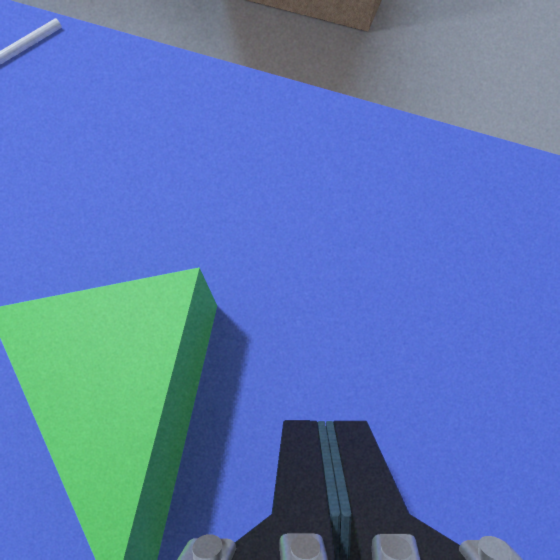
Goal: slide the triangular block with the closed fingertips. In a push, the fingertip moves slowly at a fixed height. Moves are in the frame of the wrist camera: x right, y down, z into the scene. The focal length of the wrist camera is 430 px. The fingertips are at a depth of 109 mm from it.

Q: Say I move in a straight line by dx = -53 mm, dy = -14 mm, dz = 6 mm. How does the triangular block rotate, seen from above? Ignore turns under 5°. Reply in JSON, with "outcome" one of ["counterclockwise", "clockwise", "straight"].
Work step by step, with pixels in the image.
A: The push goes from [324, 447] to [124, 384].
In the image, it goes mostly left.
The center of mass is at [123, 384]. Projected to the push's height, it's at [112, 379].
The push's line passes through the center of mass.
Pushing left, through the center of mass, slides it with almost no turn.
Answer: {"outcome": "straight"}

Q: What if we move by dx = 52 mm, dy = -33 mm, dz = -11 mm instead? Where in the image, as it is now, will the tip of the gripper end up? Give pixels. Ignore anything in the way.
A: [556, 321]
